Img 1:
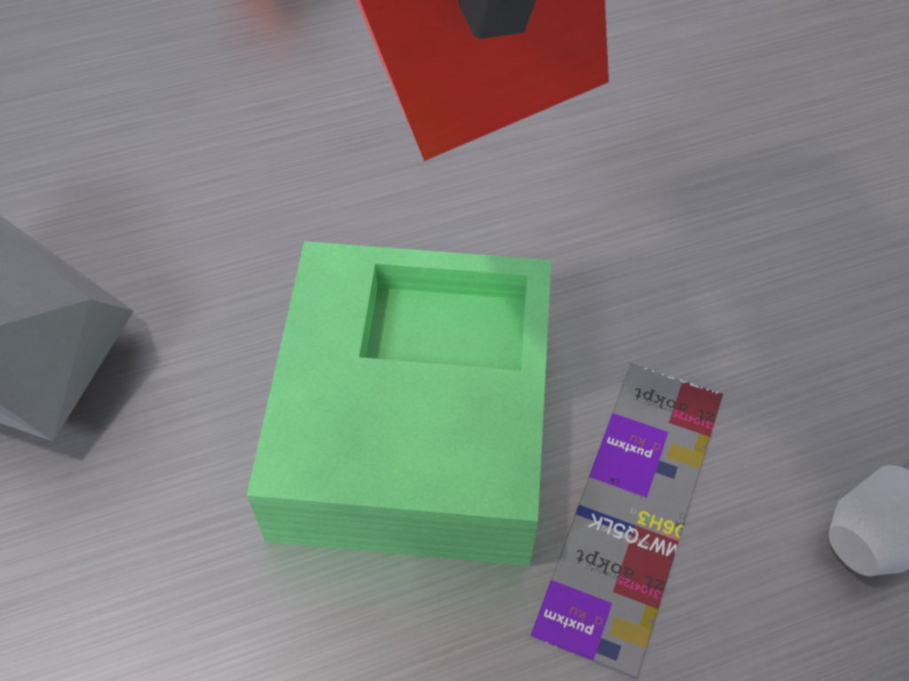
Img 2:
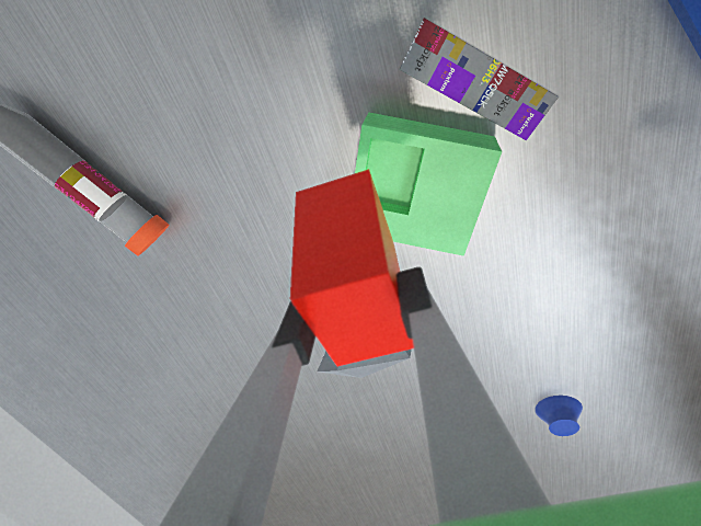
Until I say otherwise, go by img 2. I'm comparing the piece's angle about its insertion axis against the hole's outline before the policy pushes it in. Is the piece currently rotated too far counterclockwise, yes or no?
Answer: Yes.
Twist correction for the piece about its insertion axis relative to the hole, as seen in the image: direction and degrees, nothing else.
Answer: clockwise 25°
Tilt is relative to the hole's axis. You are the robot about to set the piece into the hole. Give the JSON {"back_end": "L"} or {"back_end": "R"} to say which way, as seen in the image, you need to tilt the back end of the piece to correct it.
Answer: {"back_end": "L"}
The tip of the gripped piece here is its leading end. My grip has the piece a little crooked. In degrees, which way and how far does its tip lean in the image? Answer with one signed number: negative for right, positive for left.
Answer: 15°
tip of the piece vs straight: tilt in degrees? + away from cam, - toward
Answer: -8°
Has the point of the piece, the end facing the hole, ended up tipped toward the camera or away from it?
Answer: Toward the camera
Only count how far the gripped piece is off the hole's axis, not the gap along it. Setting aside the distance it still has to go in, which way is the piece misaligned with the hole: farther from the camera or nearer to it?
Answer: Nearer
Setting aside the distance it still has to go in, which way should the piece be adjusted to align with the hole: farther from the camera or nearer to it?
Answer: Farther
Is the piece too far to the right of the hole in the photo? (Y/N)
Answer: N
